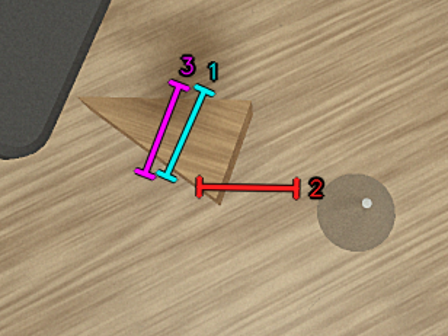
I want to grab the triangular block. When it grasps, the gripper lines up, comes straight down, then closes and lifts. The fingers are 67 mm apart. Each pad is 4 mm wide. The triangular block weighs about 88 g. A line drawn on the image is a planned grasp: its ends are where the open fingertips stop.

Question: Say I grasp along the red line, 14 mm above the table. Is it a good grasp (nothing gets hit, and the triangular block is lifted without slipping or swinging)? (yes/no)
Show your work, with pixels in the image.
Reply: Open fingertips: [199, 186] and [296, 188]
Way in: a finger hits the triangular block at [195, 179].
Answer: no
